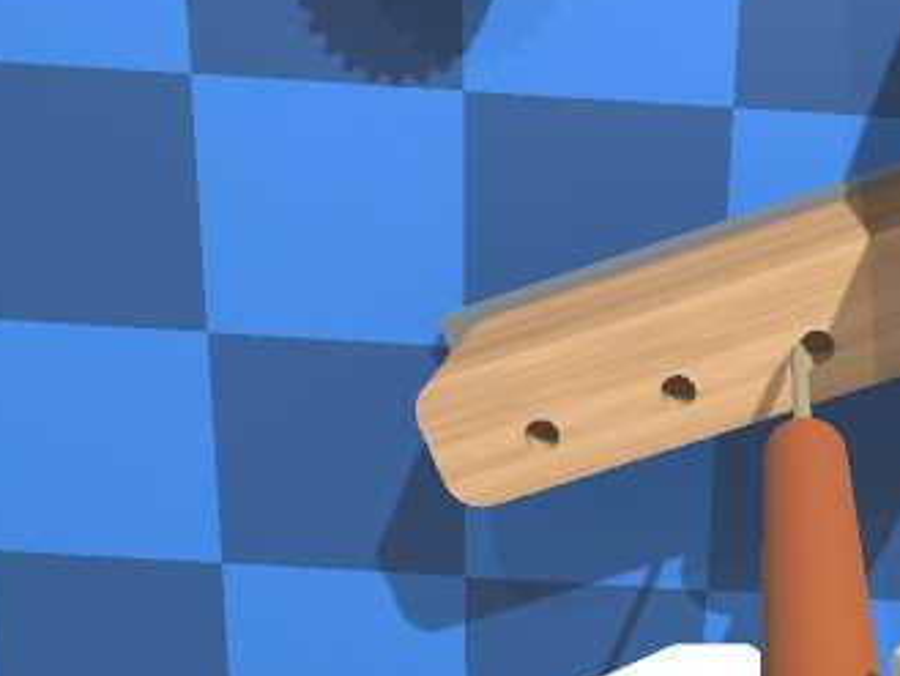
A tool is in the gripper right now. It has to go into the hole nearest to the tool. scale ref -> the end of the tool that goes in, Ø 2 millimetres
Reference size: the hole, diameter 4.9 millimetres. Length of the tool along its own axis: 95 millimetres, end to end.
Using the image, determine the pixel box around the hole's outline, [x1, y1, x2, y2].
[798, 330, 835, 364]

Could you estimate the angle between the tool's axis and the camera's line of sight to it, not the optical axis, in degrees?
18.4

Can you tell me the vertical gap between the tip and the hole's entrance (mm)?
1.8

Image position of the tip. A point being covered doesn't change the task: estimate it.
(797, 343)

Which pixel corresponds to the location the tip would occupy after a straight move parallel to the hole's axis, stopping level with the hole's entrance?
(796, 339)

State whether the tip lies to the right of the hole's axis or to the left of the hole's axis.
left

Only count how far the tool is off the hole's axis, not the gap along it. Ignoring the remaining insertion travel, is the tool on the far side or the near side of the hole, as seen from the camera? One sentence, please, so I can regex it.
It is on the near side.

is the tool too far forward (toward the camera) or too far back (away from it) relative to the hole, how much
too far forward, 1.4 mm

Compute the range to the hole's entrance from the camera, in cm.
16.7 cm

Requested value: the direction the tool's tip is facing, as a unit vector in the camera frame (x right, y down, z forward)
[0.00, -0.27, 0.96]

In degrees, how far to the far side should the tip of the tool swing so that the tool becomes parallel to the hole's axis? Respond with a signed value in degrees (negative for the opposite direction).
0.0

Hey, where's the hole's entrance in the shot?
(817, 347)

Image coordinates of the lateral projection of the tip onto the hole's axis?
(817, 352)

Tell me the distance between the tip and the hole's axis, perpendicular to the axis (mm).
3.0
